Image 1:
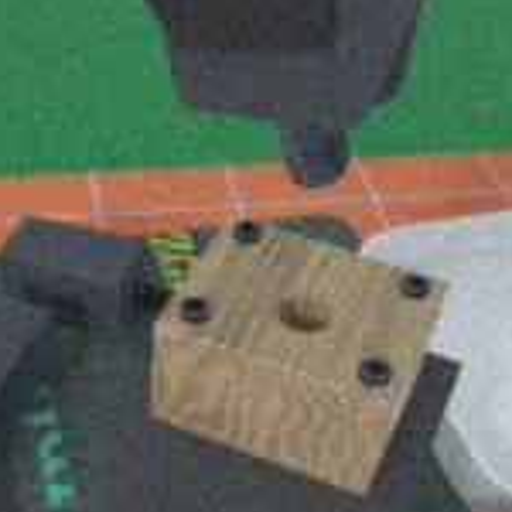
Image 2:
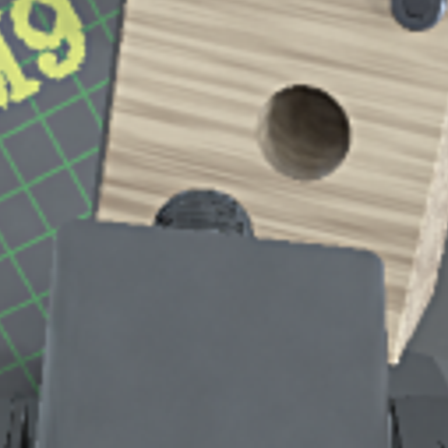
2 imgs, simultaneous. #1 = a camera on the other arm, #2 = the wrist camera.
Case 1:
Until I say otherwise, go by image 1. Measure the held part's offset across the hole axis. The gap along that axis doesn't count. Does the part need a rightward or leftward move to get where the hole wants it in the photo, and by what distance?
Rightward, 2.5 mm

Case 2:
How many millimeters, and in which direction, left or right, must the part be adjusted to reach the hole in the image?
2.5 mm, right
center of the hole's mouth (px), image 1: [304, 313]
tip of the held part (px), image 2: [201, 230]
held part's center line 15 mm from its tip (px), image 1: [306, 92]
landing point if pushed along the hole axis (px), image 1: [293, 298]
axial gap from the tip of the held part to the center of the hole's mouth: 27.4 mm
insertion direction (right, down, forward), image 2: [0.26, -0.41, 0.87]
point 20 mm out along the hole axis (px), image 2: [256, 184]

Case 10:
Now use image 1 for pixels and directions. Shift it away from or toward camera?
Toward

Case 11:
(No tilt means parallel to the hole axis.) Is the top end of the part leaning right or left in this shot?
Left.

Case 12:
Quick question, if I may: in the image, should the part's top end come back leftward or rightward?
It should come back 14° rightward.
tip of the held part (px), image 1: [318, 166]
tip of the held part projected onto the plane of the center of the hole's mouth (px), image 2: [271, 155]
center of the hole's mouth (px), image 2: [303, 133]
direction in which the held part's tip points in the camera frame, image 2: [-0.02, -0.63, 0.78]

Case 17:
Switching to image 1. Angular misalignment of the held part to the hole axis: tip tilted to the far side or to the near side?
far side

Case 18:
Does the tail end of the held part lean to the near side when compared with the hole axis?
yes
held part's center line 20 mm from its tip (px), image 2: [203, 349]

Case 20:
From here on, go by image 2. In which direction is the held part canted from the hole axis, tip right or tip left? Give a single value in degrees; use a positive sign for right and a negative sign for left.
-16

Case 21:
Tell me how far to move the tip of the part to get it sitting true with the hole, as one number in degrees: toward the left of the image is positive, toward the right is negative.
-16°
